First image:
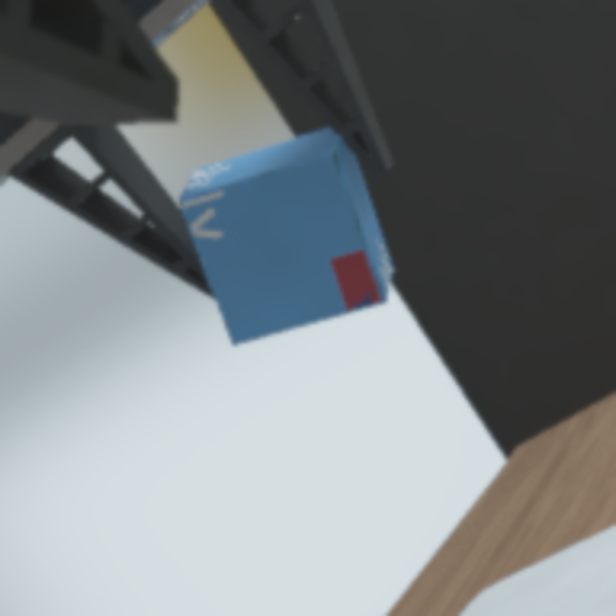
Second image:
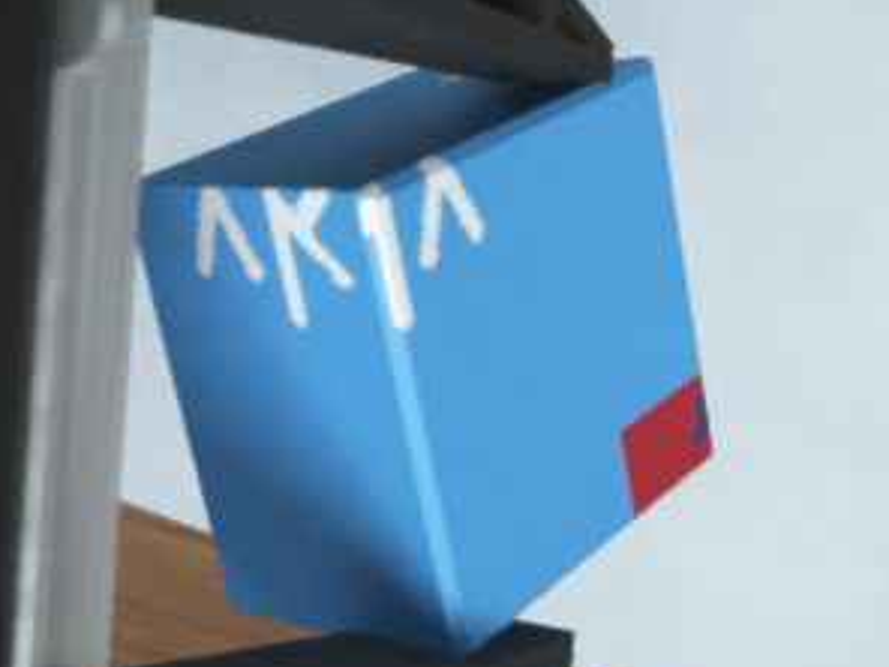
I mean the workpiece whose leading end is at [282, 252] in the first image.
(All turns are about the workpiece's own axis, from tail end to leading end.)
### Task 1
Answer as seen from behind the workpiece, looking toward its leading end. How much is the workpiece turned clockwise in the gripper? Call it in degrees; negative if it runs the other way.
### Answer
-22
